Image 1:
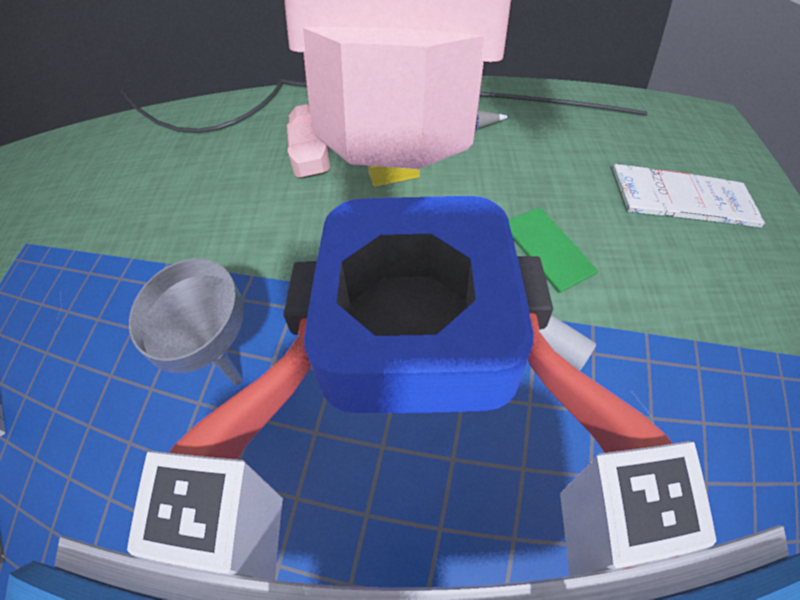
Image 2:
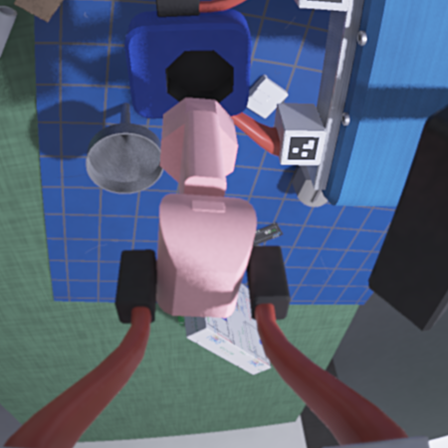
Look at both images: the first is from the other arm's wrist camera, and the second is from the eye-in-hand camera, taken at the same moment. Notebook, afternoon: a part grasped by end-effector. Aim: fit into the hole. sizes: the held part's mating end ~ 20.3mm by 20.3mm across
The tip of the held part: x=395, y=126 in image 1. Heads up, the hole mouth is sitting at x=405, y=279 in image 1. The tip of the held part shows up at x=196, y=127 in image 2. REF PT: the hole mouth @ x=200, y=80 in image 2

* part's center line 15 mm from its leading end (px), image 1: x=396, y=19
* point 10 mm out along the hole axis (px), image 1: x=403, y=237
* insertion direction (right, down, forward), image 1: [0.04, 0.63, 0.77]
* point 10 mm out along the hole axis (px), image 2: x=200, y=94
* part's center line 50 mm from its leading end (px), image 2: x=201, y=248
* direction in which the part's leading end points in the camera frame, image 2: [0.01, -0.77, 0.64]
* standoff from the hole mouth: 28.8 mm
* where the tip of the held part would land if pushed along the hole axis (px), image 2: x=195, y=81
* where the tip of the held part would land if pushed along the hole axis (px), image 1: x=403, y=272
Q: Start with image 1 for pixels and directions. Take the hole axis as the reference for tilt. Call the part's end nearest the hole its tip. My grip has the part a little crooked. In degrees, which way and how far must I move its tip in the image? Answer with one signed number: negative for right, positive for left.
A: -4°
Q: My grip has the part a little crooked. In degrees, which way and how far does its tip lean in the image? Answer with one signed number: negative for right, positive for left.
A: 4°
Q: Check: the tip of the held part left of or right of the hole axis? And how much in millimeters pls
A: left, 0.3 mm
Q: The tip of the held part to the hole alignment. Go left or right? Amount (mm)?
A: right, 0.3 mm
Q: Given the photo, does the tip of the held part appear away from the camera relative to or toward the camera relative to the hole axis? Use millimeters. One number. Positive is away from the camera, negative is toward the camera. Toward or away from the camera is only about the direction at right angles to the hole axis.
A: 1.7
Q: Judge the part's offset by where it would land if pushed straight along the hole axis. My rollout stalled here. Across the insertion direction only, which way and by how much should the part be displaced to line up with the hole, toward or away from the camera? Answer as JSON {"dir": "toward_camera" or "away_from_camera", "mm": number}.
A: {"dir": "toward_camera", "mm": 1.7}
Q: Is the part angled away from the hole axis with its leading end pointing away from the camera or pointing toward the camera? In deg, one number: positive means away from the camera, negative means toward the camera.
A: 0
